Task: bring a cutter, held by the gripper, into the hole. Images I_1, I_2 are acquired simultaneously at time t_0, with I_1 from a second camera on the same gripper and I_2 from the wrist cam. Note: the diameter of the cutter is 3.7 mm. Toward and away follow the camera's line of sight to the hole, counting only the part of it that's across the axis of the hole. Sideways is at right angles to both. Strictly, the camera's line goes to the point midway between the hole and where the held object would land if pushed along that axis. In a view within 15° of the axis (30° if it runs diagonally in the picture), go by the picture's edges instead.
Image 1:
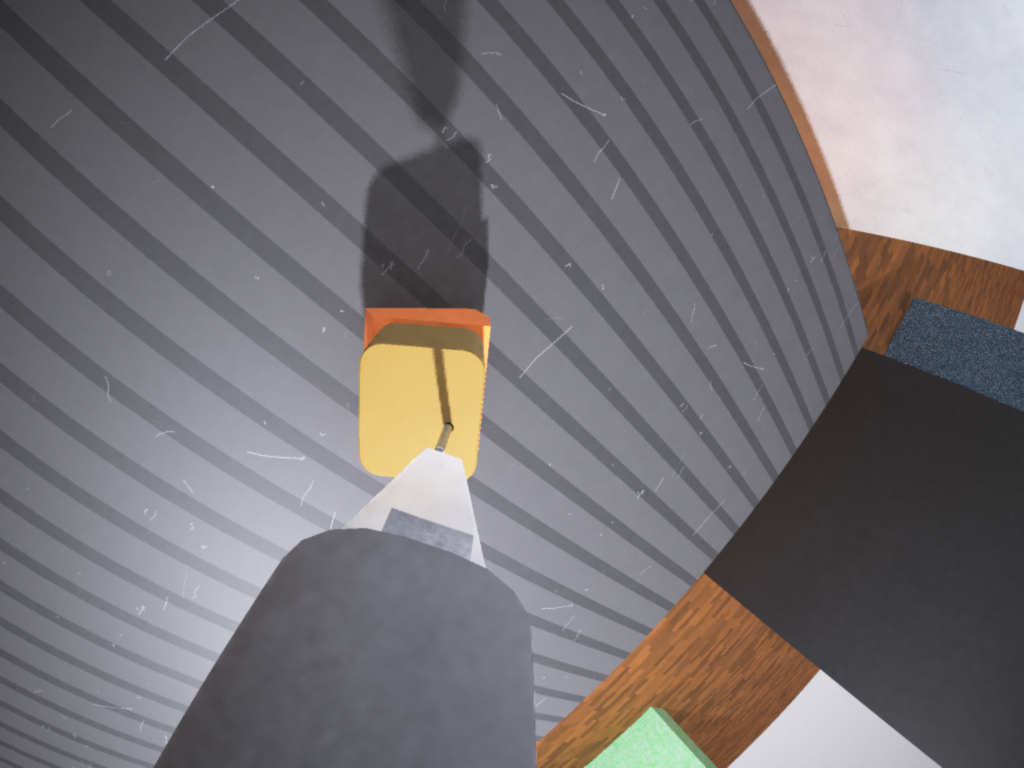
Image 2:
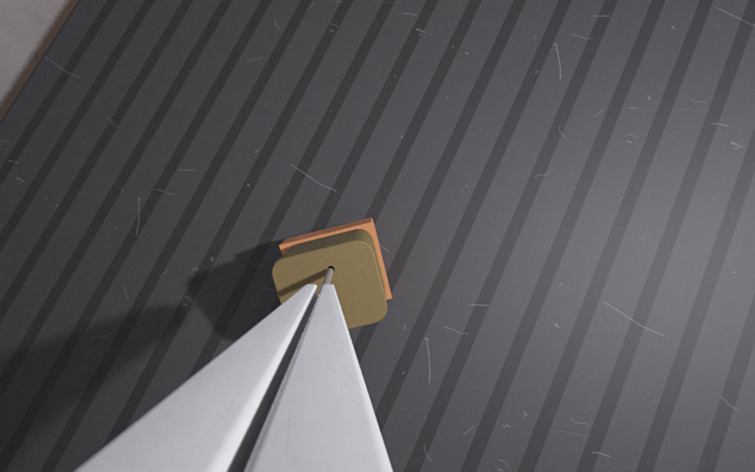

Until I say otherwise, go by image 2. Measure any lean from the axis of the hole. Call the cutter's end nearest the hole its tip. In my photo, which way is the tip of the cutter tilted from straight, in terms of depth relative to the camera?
Toward the camera
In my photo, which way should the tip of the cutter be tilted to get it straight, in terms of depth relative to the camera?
Away from the camera
